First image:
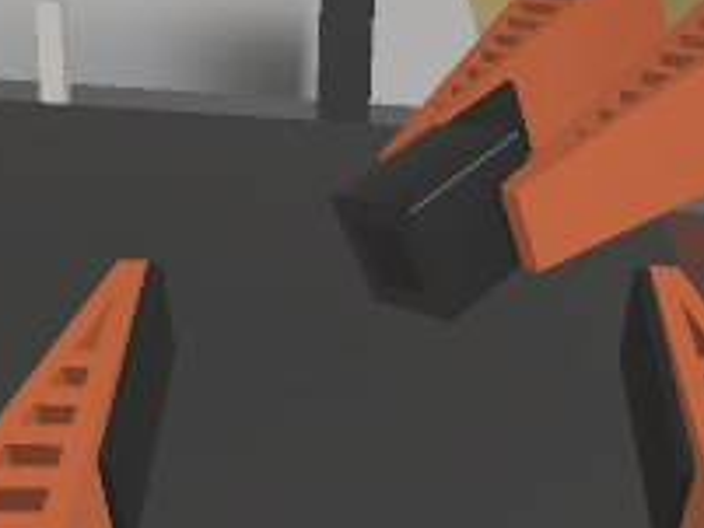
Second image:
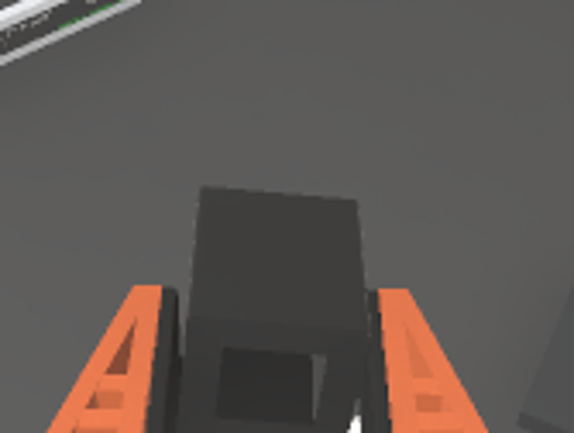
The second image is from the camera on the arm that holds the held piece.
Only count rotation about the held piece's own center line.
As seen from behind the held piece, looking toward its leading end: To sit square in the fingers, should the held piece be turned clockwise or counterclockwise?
counterclockwise
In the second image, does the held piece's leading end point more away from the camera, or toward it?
away
